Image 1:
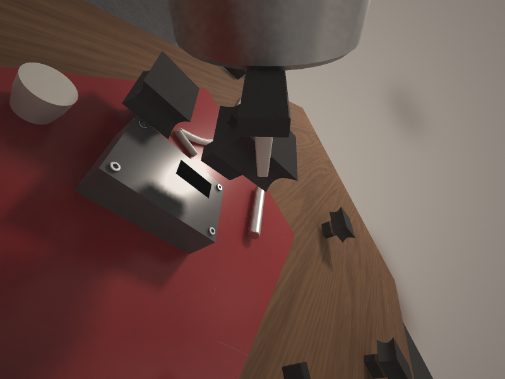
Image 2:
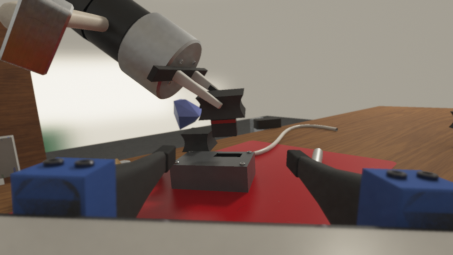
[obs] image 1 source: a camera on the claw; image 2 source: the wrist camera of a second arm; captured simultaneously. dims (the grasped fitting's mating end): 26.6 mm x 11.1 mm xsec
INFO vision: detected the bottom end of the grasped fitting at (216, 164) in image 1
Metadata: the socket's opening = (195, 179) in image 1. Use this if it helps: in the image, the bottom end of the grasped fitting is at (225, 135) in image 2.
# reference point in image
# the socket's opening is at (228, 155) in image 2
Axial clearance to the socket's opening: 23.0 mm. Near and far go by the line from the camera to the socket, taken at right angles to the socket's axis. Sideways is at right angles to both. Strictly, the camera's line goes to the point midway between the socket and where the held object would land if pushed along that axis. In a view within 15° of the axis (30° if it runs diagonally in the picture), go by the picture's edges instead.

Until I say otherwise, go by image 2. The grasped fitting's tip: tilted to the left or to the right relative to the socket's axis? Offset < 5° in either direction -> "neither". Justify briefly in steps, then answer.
Tip at (225, 135)
30 mm back along its center line: (222, 108)
If it were straight, that would be at (223, 108)
The difference has a component of 1.0 px to the left
At about 0.93 px/mm, that's 1.0 / 0.93 = 1.1 mm
Its tail end leans asin(1.1 / 30) = 2° that way, so its tip points to the right
Final answer: neither
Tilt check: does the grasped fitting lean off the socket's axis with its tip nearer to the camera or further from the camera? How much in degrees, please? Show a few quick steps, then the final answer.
If it were straight, the grasped fitting would be seen about 79° from end-on
It's seen about 70° from end-on
Its tail end leans 79 - 70 = 9° nearer to the camera, so its tip points further from the camera
Final answer: Further, 9°
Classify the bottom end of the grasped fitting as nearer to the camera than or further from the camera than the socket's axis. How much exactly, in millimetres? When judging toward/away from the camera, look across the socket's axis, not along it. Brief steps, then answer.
Image 2: tip at (225, 135), socket at (228, 155)
Image 1: tip at (216, 164), socket at (195, 179)
Let g be the gap along the axis, d the offset away from image 2's camera, and s the offset to the right in image 2
s ≈ -1.8 mm
In image 2 it looks 21.8 mm out along the axis: 0.96 g + 0.27 d = 21.8
In image 1 it looks -0.6 mm across the axis (down is positive): -0.68 d + 0.74 s = -0.6
Solving: g = 23.0 mm, d = -1.1 mm
Final answer: Nearer, 1.1 mm
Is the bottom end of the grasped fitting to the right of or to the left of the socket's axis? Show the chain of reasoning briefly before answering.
Tip at (225, 135), socket at (228, 155)
Gap along the axis ≈ 23.0 mm
Pushed straight in, it lands at (226, 155)
Its miss has a component of 1.6 px to the left
Scale that way ≈ 0.9 px/mm
Offset = 1.6 / 0.9 = 1.8 mm
Final answer: Left
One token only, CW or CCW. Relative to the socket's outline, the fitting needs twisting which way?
CW
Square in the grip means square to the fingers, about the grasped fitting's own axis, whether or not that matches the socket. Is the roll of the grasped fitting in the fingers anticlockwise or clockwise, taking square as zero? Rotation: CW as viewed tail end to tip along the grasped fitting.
Anticlockwise
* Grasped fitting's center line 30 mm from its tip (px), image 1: (251, 146)
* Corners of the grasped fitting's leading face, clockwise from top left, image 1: (203, 147), (230, 167), (228, 179), (200, 160)
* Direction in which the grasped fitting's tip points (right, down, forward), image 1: [-0.78, 0.31, 0.55]
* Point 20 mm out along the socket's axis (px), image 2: (227, 137)
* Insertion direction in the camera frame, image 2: [0.06, 0.98, 0.16]
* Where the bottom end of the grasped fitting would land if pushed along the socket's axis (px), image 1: (193, 179)
